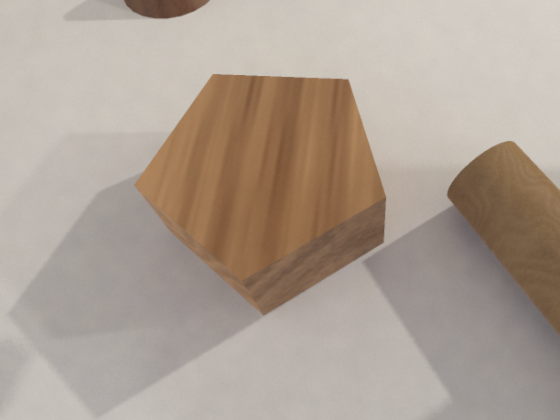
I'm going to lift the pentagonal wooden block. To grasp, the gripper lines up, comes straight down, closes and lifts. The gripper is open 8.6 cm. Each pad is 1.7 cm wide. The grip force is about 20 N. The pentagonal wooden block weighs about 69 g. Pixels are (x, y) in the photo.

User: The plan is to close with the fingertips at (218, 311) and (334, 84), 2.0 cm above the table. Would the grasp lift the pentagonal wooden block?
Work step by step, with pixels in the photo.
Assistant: Way in: clear.
The fingers overlap it by 1.2 cm from their tips.
Width at the pads: 7.2 cm
Once gripped, the pads press on it head-on.
Weight: about 69 g
Center of mass: (273, 183), 0.5 cm horizontally from the middle of where it's gripped
The pads can hold that.
Answer: Yes
